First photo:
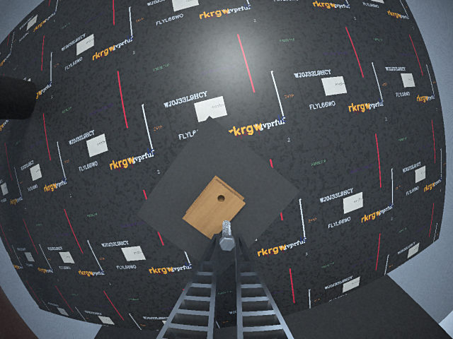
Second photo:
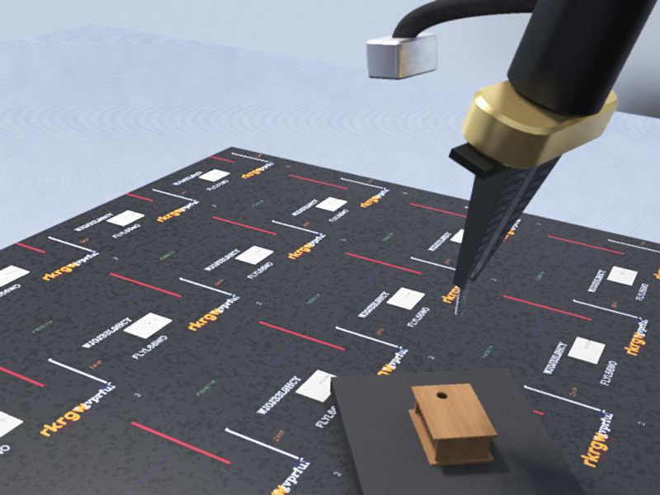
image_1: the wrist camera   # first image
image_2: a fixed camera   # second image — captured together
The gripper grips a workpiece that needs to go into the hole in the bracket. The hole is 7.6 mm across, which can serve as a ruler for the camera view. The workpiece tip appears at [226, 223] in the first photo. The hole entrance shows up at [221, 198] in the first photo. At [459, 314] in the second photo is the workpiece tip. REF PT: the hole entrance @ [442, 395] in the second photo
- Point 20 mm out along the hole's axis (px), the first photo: [220, 204]
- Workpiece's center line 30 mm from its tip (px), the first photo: [227, 242]
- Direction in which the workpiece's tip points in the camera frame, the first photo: [-0.04, -0.14, 0.99]
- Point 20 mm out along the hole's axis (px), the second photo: [445, 370]
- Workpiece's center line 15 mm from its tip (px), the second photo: [462, 293]
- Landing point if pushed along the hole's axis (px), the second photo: [448, 392]
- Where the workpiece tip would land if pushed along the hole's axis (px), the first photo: [227, 199]
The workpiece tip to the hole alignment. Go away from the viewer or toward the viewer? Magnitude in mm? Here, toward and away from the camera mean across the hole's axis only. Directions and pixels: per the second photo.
Toward, 5 mm
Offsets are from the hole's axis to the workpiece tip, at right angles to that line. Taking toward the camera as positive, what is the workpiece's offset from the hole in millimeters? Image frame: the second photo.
-5 mm
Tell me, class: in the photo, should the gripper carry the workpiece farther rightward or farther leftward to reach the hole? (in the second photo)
It should carry it farther leftward.
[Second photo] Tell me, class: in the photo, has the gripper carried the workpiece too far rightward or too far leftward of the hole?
It has carried it too far rightward.
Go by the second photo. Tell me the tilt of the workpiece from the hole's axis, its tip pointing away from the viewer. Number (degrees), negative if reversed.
-1
